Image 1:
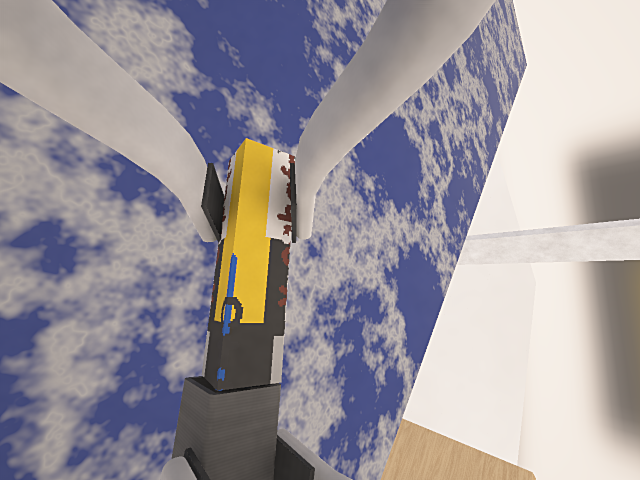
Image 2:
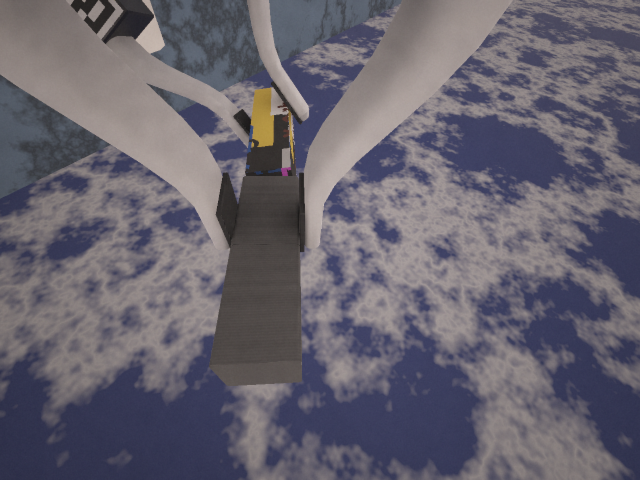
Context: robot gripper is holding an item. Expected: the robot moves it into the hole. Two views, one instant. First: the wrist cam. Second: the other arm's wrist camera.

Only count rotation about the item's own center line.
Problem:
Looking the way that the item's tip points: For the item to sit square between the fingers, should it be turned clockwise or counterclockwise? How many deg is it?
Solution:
28° clockwise
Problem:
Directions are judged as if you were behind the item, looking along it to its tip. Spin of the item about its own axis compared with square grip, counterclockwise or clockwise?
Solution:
Counterclockwise
